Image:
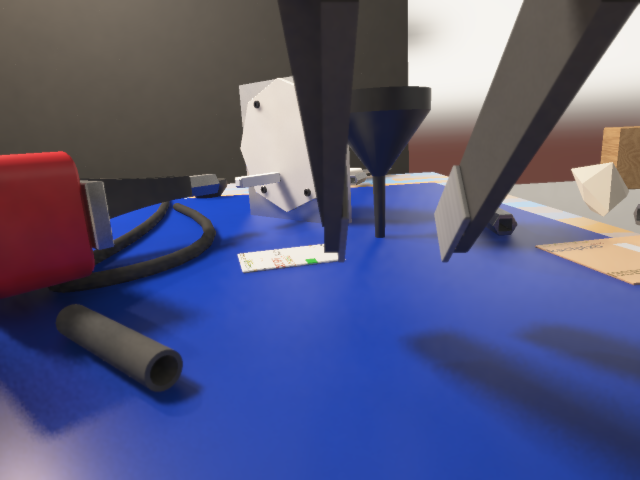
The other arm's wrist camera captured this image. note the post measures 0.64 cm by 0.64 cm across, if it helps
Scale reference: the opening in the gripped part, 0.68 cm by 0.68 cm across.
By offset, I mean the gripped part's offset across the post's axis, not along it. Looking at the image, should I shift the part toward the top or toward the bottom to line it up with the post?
Shift it toward the bottom of the image.
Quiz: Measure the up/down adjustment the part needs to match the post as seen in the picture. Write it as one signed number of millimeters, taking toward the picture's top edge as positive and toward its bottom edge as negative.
-2 mm
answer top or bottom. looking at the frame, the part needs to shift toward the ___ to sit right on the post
bottom
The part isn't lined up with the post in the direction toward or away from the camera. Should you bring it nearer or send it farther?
Nearer
